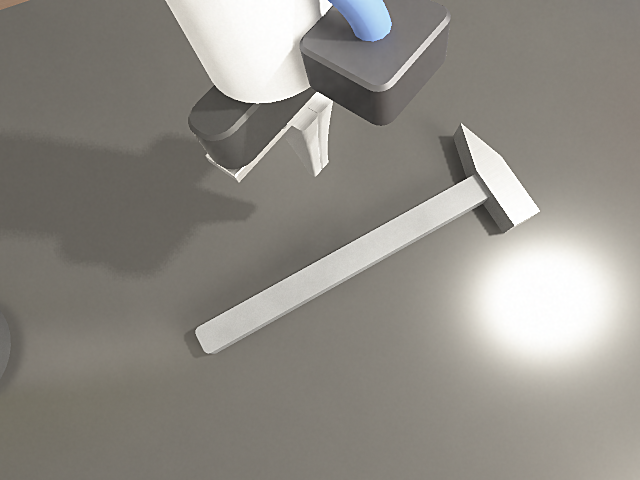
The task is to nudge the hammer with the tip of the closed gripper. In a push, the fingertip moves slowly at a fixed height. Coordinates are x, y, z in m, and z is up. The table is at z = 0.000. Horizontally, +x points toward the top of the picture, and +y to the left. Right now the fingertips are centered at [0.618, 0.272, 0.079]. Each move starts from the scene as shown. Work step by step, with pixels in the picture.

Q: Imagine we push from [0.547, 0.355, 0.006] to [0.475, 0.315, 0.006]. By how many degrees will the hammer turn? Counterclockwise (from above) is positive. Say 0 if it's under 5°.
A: Center of mass: [472, 195]
Path: [207, 295] to [258, 395]
Looking along the push, its line passes 0.214 m right of the center of mass.
Pushing on the right turns it counterclockwise.
Answer: 16

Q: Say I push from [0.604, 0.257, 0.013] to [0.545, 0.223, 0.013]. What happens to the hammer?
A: Center of mass: [472, 195]
Path: [338, 218] to [385, 296]
Looking along the push, its line passes 0.100 m right of the center of mass.
Pushing on the right turns it counterclockwise.
Answer: It slides, and turns counterclockwise by about 25° (seen from above).
